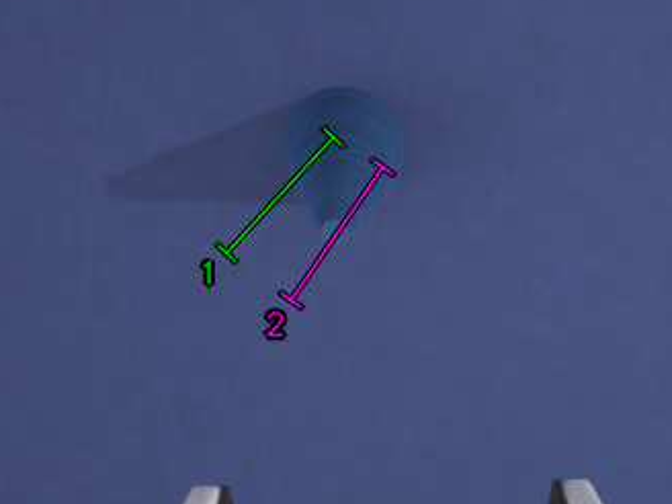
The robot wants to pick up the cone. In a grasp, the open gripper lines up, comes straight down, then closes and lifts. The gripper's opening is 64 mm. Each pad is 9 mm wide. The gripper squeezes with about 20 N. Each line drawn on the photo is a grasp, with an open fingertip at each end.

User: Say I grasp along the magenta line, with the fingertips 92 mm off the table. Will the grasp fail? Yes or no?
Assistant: No
